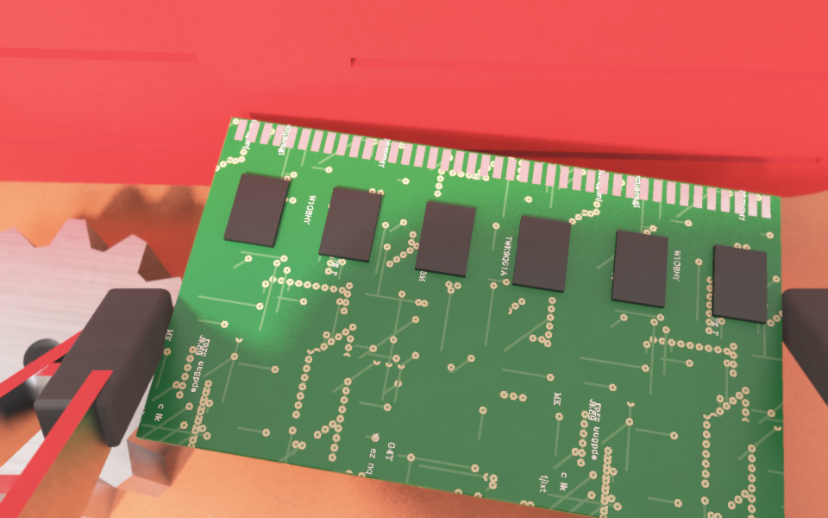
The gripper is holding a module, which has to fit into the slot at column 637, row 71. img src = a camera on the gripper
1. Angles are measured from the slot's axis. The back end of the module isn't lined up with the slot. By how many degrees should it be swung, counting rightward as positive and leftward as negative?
+9°

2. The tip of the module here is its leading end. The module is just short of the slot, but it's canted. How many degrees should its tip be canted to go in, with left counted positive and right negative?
+9°

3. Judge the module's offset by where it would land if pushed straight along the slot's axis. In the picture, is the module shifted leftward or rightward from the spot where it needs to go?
It's shifted leftward.

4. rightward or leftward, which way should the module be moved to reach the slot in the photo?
rightward
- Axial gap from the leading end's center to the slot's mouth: 10 mm
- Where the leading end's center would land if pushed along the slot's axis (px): (497, 101)

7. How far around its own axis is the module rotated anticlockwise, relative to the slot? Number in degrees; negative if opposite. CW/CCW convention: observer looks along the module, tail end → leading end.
+3

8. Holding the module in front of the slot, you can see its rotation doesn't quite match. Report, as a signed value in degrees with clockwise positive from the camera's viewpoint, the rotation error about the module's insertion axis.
-3 degrees
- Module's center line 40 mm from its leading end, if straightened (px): (512, 421)

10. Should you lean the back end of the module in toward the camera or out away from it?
away

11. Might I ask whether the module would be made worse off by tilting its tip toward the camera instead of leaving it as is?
No
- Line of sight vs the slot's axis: 56 degrees

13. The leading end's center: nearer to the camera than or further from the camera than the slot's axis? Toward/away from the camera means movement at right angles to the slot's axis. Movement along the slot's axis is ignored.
Further

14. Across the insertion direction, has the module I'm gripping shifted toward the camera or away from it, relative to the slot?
It has shifted away from the camera.
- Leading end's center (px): (499, 157)
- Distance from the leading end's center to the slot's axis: 22 mm
